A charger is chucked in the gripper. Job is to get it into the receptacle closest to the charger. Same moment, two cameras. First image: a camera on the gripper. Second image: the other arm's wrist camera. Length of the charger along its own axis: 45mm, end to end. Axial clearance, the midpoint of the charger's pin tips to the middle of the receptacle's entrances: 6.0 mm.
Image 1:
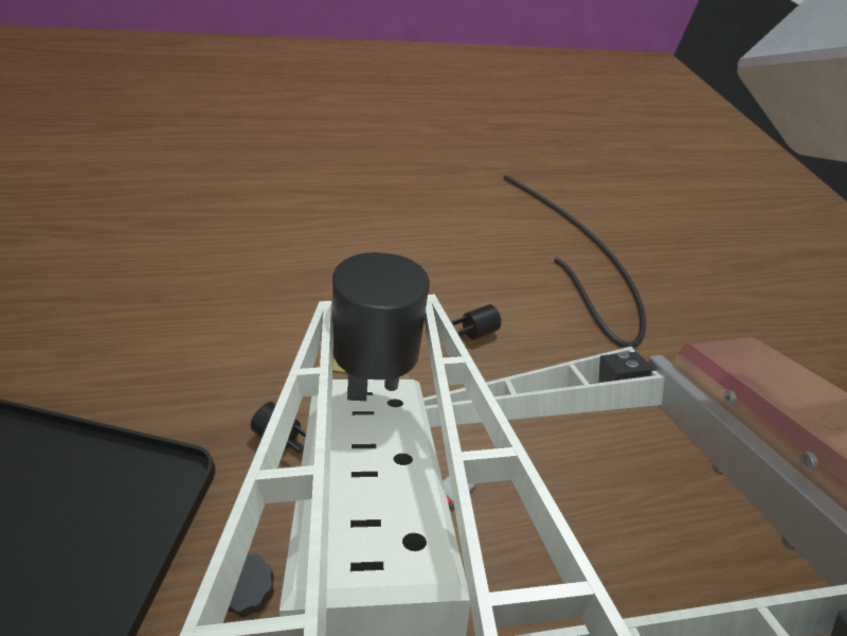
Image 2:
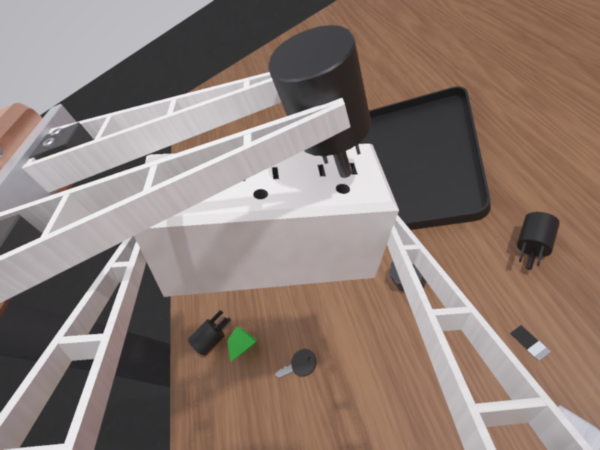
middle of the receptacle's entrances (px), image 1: (377, 403)
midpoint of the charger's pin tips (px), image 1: (373, 385)
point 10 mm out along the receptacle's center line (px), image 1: (379, 376)
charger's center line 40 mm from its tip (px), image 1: (380, 292)
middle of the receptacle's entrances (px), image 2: (339, 178)
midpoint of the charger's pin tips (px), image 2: (343, 163)
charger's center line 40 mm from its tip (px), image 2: (314, 67)
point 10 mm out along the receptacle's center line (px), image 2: (343, 158)
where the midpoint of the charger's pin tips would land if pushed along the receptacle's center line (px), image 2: (341, 175)
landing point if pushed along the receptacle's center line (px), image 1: (373, 401)
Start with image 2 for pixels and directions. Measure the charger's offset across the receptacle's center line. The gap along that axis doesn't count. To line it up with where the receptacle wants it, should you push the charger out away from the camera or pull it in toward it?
Pull in
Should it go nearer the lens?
Yes
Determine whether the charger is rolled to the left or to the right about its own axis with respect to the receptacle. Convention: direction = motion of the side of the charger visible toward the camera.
left
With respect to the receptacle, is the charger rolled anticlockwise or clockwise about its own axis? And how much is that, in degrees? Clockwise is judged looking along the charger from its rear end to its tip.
clockwise, 4°
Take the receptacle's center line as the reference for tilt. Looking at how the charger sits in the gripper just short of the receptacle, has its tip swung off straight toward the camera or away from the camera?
Its tip has swung 6° away from the camera.
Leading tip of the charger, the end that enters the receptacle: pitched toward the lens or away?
Away
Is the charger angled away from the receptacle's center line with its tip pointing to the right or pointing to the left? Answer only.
right
